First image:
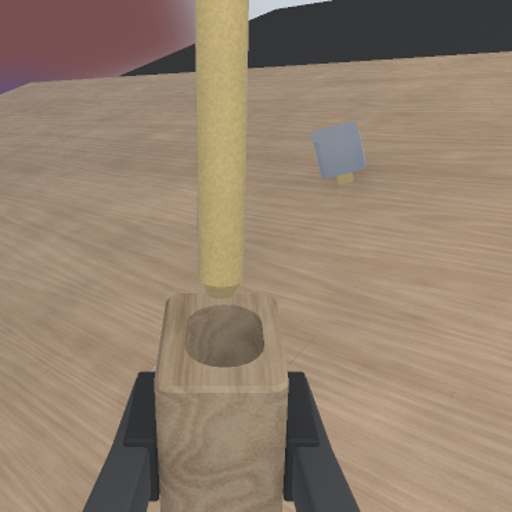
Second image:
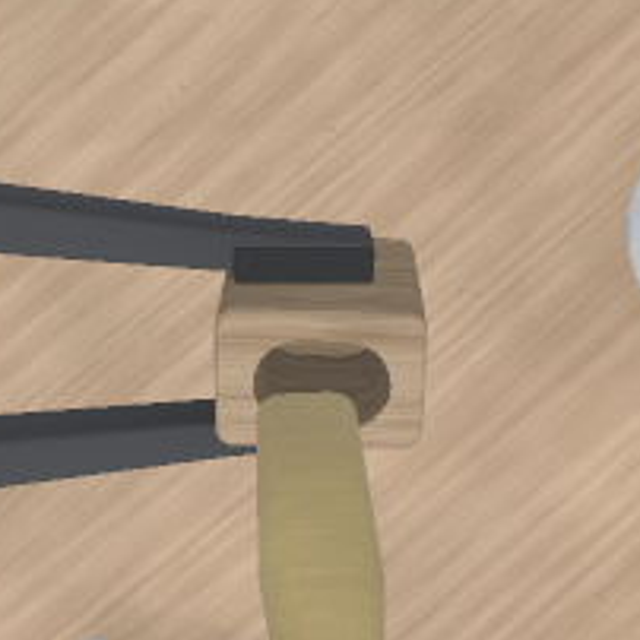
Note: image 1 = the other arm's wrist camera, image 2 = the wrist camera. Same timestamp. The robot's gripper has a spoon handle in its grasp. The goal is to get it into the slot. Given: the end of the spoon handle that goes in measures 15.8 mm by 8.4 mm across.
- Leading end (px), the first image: (220, 287)
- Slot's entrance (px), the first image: (224, 333)
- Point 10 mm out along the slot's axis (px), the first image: (224, 290)
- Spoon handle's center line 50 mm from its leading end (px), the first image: (221, 11)
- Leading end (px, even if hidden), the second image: (305, 407)
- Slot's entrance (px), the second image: (321, 385)
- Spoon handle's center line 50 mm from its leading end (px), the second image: (319, 557)
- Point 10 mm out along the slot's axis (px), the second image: (321, 408)
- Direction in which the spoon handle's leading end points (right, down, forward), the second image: [-0.04, -0.37, 0.93]
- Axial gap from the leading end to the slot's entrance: 11.9 mm
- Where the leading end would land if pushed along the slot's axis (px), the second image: (306, 380)
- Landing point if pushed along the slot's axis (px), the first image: (220, 340)
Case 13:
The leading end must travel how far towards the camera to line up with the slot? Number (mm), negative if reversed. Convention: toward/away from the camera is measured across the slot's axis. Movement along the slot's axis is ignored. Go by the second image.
-0.8
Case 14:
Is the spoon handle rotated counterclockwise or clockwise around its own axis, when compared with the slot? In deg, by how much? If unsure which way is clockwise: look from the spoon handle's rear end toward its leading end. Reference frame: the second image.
Counterclockwise, 2.8°
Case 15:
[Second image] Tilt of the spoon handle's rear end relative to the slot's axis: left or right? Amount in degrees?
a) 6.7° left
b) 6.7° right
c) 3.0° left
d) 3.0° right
d
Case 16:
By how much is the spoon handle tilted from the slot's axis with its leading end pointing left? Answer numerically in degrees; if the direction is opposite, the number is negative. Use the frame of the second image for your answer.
3.0
